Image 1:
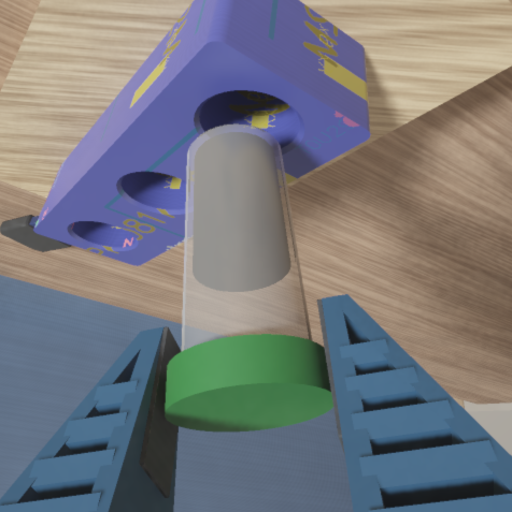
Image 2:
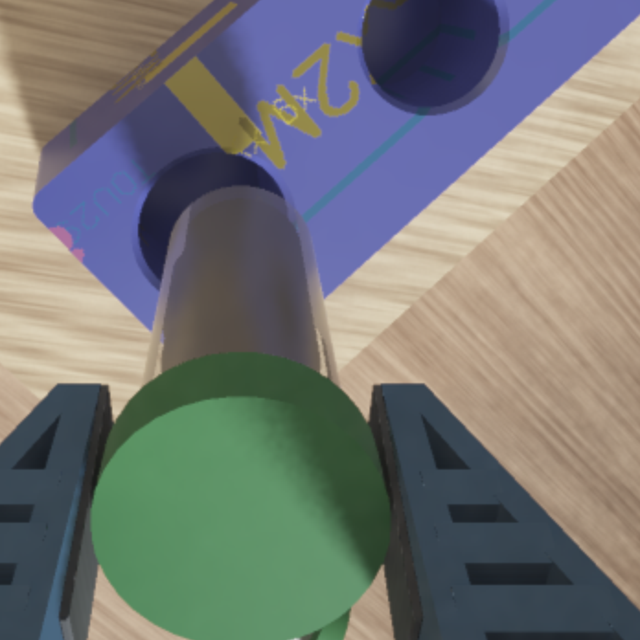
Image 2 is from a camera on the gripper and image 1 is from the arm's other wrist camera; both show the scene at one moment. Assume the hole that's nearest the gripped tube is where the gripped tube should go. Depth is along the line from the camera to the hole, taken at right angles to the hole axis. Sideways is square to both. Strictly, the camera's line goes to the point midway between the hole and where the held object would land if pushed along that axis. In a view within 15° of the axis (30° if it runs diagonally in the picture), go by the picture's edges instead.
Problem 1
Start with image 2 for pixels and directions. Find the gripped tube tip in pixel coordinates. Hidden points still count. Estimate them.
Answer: (240, 250)
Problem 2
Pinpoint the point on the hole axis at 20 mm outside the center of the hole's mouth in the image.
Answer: (239, 276)
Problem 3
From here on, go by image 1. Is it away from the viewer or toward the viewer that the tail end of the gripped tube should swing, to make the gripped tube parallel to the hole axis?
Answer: away
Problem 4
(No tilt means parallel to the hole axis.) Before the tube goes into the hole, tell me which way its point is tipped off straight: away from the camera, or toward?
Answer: Away
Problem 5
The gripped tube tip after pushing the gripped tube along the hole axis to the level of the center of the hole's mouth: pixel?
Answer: (238, 126)
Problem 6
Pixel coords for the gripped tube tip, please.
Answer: (234, 154)
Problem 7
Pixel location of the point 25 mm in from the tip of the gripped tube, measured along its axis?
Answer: (240, 243)
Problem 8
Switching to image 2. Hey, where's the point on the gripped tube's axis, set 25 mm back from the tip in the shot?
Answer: (240, 339)
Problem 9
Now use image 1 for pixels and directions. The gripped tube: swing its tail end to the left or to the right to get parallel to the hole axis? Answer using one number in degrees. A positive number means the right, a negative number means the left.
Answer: -9
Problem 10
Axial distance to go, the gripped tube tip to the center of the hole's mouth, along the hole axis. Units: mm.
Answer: 8.8 mm
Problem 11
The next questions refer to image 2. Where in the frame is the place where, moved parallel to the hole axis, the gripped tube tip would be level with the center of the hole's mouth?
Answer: (230, 231)
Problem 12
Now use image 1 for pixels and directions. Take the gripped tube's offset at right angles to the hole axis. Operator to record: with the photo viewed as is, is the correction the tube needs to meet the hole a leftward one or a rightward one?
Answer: Rightward
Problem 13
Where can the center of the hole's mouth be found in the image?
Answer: (248, 127)
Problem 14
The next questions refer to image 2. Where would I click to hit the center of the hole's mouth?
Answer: (215, 228)
